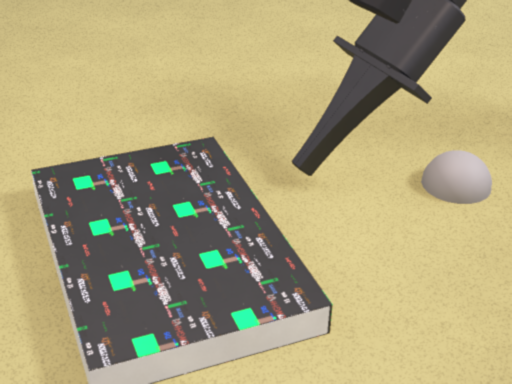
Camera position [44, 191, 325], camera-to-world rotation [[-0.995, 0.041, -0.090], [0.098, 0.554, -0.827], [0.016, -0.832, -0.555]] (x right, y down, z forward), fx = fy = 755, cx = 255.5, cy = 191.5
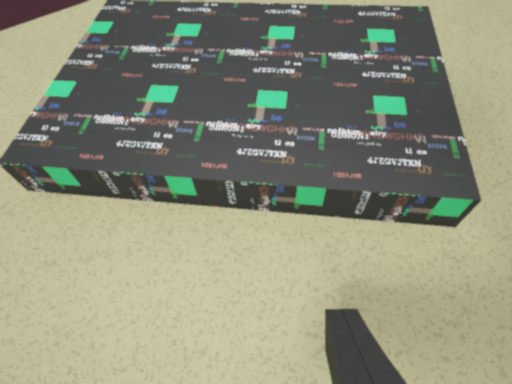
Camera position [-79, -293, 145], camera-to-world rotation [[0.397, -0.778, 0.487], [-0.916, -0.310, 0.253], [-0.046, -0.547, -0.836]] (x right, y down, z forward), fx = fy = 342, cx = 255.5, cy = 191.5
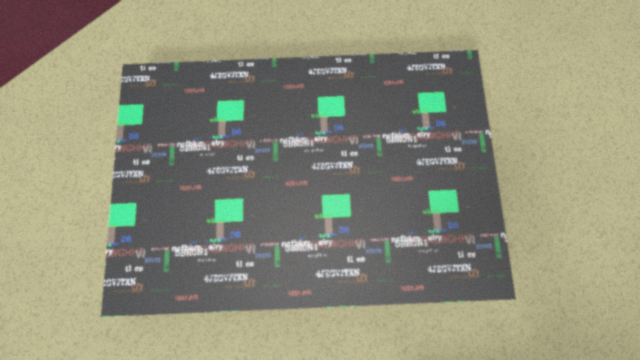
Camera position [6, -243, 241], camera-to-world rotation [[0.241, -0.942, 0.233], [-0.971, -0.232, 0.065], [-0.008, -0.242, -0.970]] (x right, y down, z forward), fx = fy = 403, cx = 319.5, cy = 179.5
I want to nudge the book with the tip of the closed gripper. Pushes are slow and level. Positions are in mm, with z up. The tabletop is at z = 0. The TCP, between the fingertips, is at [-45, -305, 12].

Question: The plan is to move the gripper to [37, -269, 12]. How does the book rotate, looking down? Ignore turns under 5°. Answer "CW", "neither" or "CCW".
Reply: CCW

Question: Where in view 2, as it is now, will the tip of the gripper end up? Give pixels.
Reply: [316, 142]

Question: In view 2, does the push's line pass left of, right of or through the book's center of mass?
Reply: Right of it

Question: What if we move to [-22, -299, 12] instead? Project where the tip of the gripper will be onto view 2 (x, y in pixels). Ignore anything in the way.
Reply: [341, 267]

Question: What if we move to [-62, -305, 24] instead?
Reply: [330, 374]

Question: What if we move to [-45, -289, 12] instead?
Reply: [298, 309]
